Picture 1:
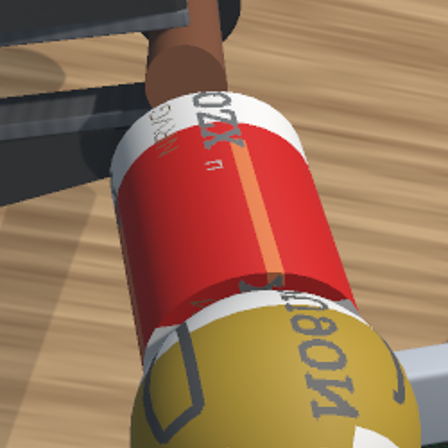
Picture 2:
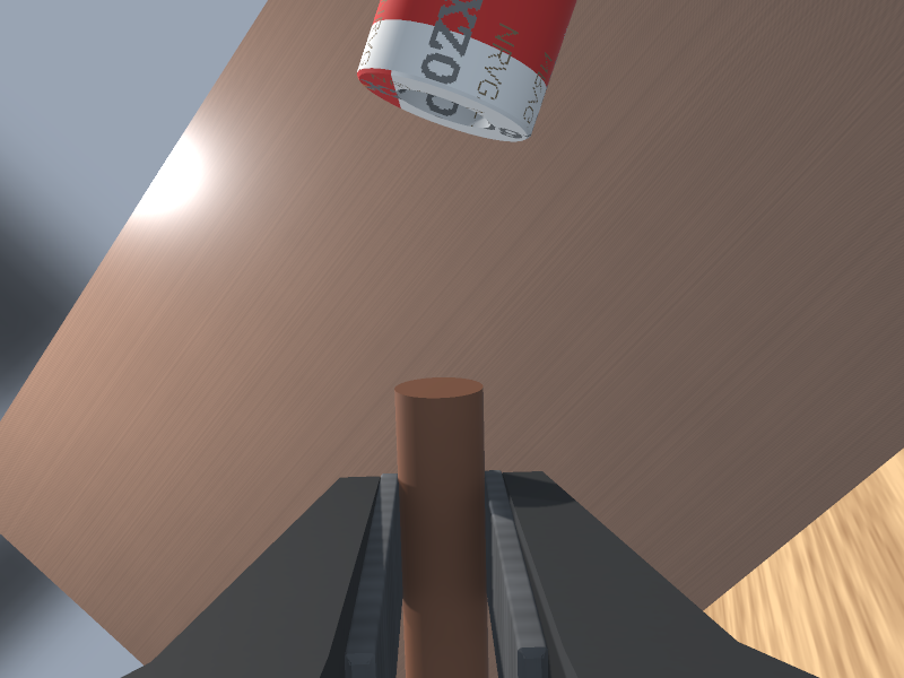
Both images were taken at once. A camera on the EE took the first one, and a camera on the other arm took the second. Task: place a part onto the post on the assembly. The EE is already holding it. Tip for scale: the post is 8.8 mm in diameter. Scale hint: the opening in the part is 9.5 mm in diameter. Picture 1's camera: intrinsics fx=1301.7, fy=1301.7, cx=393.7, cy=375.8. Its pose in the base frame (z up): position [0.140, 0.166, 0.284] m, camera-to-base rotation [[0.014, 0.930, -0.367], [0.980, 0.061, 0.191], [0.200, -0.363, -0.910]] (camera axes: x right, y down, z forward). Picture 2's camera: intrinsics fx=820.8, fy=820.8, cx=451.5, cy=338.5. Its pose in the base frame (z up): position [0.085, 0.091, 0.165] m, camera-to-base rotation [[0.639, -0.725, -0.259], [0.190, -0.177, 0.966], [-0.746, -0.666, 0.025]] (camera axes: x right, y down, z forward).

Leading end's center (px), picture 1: (208, 172)
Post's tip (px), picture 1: (186, 86)
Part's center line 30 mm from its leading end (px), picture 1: (272, 418)
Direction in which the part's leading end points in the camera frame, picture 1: [-0.25, -0.71, 0.66]
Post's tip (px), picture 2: (438, 387)
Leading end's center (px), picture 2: (443, 109)
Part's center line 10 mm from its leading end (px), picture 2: (477, 7)
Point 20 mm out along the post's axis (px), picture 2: (432, 180)
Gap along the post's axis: 27 mm
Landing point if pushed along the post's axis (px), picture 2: (450, 382)
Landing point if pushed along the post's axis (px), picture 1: (203, 95)
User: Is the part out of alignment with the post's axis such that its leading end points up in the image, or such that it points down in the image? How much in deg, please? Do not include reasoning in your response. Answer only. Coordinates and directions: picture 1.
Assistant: Up, 20°
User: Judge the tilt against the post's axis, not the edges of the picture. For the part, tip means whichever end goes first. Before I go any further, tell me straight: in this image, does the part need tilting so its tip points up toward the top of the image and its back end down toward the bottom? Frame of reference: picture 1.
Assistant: No
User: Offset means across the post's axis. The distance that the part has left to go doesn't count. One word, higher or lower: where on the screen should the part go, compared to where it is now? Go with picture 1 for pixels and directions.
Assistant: higher
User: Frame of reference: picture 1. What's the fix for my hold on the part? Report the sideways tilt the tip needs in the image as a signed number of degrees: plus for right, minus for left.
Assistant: 7°
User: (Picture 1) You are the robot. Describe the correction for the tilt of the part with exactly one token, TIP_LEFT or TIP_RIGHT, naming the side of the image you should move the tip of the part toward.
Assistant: TIP_RIGHT
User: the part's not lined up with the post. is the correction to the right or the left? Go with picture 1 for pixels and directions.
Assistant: to the left
